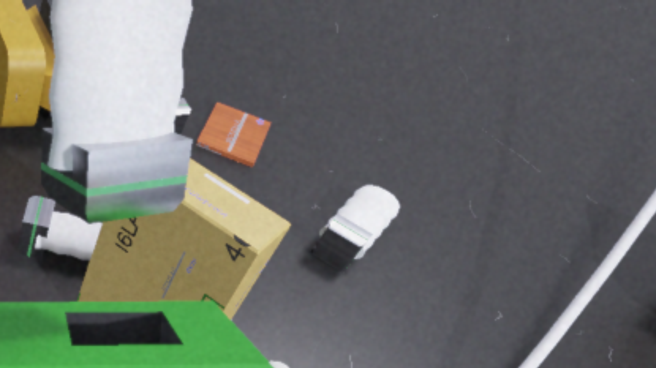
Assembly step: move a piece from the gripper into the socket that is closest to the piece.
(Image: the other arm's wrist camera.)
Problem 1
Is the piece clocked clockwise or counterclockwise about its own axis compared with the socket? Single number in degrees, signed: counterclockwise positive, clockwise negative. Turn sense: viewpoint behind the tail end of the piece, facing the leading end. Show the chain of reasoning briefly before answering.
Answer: Across its leading end, its midline runs from [68, 210] to [148, 198]
Matched to the socket, that would run from [64, 205] to [154, 203]
So it's rolled about 21° counterclockwise
Answer: 21
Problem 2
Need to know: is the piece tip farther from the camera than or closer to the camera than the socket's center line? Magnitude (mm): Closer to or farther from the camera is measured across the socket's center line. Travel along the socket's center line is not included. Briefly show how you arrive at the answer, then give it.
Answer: Leading end at [109, 204], socket at [120, 327]
Gap along the axis ≈ 15.8 mm
Pushed straight in, it lands at [102, 321]
Its miss has a component of 5.5 px farther from the camera
Scale that way ≈ 2.25 px/mm
Offset = 5.5 / 2.25 = 2.4 mm
Answer: 2.4 mm farther
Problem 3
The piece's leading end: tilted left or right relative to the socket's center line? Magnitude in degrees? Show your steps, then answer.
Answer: Leading end at [109, 204]
20 mm back along its center line: [121, 26]
If it were straight, that would be at [118, 26]
The difference has a component of 2.6 px right
At about 8.8 px/mm, that's 2.6 / 8.8 = 0.3 mm
Its tail end leans asin(0.3 / 20) = 1° that way, so its leading end points left
Answer: 1° left
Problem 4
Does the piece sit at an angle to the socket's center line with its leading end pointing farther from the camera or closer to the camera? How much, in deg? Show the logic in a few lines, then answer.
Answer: If it were straight, the piece would be seen about 82° from end-on
It's seen about 73° from end-on
Its tail end leans 82 - 73 = 9° closer to the camera, so its leading end points farther from the camera
Answer: 9° farther
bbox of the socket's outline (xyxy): [64, 311, 184, 345]
